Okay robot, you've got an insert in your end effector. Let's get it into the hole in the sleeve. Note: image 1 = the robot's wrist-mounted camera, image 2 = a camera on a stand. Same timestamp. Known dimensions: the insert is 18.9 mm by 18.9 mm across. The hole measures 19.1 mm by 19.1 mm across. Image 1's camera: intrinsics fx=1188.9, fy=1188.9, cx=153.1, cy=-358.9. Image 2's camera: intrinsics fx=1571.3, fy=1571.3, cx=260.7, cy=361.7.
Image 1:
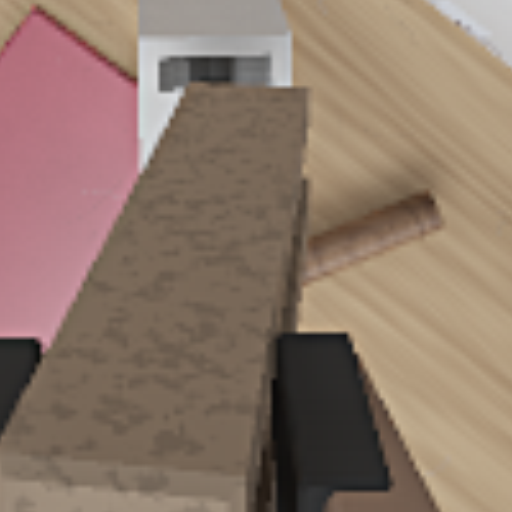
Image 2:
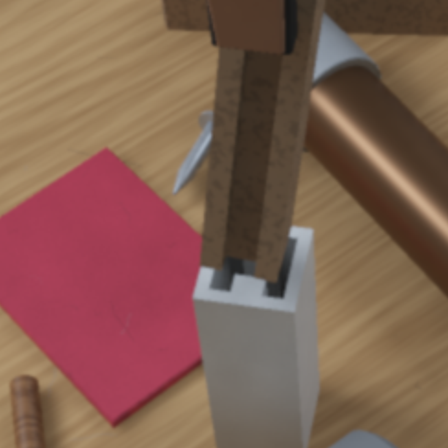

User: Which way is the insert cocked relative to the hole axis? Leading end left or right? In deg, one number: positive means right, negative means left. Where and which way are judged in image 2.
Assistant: -9.0

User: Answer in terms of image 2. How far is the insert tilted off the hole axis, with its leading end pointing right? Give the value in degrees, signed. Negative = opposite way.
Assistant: -9.0

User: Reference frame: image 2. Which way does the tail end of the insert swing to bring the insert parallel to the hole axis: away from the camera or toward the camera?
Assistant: Toward

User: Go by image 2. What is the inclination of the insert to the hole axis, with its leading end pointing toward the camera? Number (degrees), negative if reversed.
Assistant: 8.0

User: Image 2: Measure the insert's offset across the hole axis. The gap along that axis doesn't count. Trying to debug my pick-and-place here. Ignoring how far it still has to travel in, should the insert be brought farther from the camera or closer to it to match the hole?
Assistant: Farther

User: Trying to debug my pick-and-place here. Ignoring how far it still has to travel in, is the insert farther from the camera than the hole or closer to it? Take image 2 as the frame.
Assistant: Closer

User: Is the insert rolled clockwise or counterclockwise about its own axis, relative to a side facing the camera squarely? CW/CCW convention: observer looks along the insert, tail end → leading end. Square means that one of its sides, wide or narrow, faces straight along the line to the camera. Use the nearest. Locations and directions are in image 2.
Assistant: Clockwise
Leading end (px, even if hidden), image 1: (249, 144)
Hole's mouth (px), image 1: (216, 113)
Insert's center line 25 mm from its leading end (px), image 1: (232, 203)
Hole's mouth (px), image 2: (253, 263)
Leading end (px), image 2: (245, 251)
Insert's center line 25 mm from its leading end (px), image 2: (254, 175)
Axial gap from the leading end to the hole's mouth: 11.2 mm
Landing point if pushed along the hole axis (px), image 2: (248, 277)
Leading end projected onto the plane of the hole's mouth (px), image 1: (243, 115)

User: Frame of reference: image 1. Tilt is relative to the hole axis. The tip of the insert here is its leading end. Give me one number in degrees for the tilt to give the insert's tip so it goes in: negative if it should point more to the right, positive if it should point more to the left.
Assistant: +9.0°

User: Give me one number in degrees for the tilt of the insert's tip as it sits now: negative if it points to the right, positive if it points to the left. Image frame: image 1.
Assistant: -9.0°
